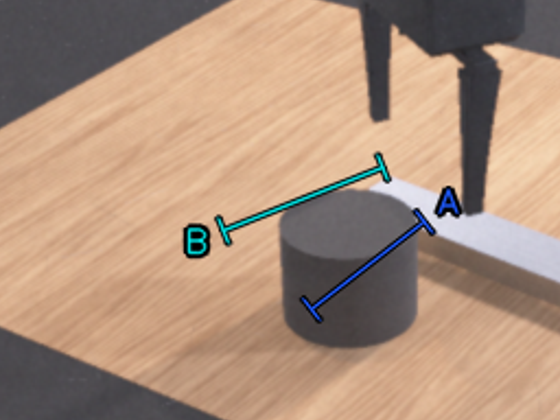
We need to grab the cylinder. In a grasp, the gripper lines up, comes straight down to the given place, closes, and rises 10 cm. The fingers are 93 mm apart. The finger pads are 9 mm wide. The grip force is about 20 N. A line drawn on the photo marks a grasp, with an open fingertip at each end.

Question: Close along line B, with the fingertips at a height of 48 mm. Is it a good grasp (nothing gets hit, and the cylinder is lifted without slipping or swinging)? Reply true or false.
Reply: false
